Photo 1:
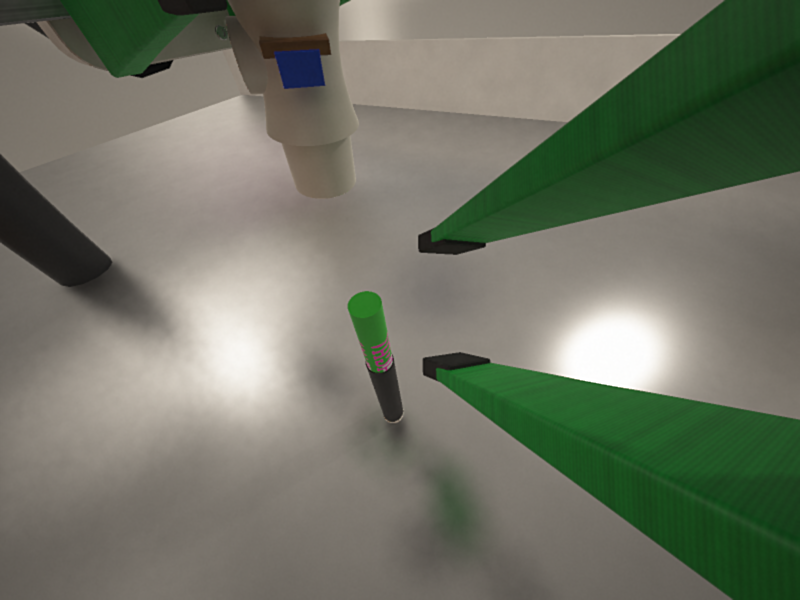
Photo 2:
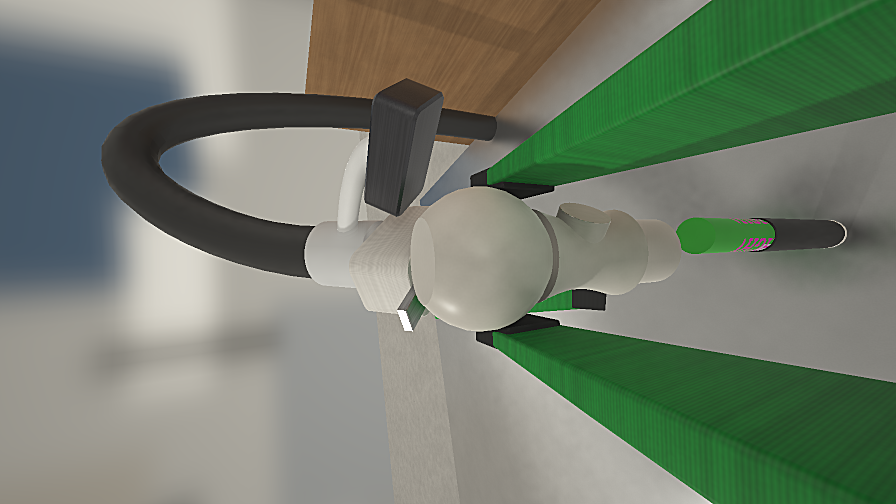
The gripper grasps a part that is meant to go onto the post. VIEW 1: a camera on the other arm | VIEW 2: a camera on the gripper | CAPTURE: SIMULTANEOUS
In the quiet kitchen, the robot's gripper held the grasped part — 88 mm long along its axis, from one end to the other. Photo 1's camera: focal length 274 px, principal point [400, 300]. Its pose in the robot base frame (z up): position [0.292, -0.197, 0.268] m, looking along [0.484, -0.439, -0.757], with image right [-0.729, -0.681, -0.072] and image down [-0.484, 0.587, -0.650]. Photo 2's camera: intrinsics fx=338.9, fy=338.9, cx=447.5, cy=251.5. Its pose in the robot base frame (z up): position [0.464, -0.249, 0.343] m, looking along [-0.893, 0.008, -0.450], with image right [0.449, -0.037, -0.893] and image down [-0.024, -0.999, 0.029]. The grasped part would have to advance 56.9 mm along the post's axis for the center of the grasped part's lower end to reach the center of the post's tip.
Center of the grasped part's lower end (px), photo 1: [326, 182]
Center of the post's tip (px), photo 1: [364, 303]
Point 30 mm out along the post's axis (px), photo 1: [352, 258]
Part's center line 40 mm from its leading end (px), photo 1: [295, 40]
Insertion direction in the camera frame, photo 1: [0.07, 0.65, 0.76]
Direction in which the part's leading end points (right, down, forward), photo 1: [-0.01, 0.60, 0.80]
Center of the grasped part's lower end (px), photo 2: [650, 250]
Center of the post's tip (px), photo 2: [694, 235]
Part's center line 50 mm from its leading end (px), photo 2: [536, 255]
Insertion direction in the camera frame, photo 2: [0.89, -0.03, 0.45]
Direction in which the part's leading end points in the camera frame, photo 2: [0.94, -0.04, 0.35]
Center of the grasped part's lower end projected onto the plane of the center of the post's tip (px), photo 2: [730, 247]
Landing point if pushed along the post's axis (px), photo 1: [355, 284]
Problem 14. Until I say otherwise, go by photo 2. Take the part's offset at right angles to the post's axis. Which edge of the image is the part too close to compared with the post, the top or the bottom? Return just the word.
bottom
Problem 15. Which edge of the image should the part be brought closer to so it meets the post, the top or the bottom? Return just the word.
top
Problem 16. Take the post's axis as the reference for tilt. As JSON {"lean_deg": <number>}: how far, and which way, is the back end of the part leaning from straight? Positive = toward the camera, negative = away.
{"lean_deg": -6}
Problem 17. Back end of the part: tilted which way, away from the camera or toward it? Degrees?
Away from the camera, 6°
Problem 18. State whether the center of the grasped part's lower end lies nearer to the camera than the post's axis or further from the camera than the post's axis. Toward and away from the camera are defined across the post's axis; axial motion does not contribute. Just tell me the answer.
Nearer
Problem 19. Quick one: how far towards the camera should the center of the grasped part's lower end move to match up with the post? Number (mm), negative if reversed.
-14.5
